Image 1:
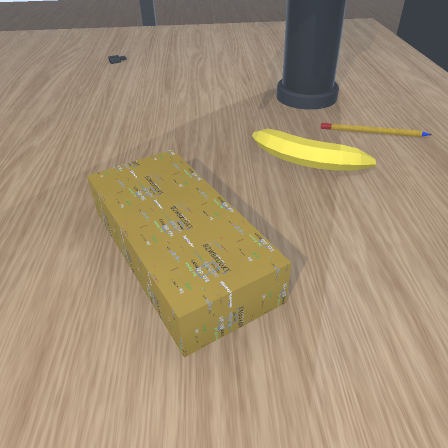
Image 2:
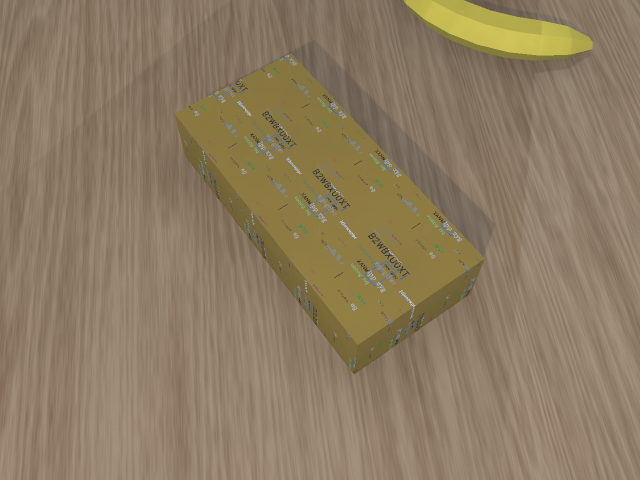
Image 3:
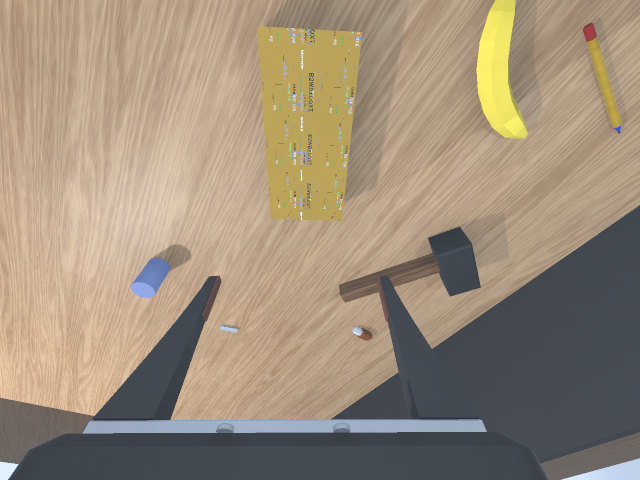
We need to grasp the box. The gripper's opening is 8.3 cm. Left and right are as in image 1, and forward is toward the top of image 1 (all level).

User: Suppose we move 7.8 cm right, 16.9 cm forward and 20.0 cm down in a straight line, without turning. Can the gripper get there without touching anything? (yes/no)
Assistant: yes
